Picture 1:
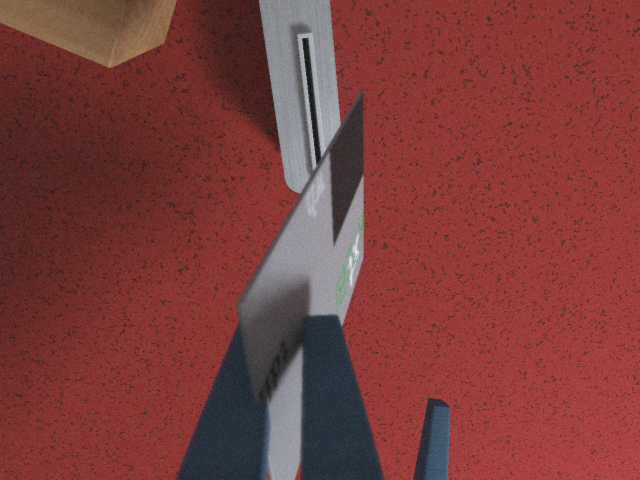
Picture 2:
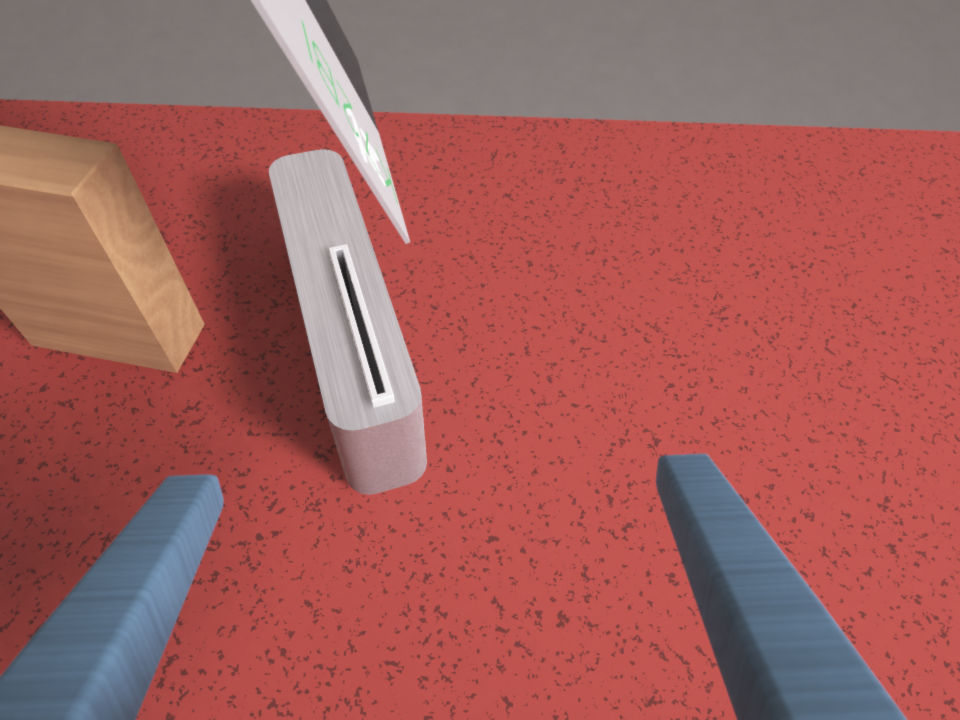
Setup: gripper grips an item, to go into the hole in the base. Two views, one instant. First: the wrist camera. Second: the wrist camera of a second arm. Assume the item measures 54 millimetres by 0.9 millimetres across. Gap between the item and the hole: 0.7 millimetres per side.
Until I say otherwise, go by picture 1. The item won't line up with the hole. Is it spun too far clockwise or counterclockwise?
It's spun 4° too far clockwise.

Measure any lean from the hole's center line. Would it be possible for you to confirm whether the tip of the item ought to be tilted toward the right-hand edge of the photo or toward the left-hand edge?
It ought to be tilted toward the left-hand edge.

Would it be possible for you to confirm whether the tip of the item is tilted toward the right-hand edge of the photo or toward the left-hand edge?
It is tilted toward the right-hand edge.

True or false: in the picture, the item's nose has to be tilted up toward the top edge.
False

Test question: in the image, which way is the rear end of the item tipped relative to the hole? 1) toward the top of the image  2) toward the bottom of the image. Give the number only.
2

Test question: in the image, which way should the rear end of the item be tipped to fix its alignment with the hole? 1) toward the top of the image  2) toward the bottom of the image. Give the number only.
1

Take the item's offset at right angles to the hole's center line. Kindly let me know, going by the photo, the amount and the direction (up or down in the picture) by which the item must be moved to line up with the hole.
Up, 6.9 mm

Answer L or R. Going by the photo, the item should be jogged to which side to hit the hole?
L

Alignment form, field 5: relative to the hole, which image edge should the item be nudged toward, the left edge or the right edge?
Left edge
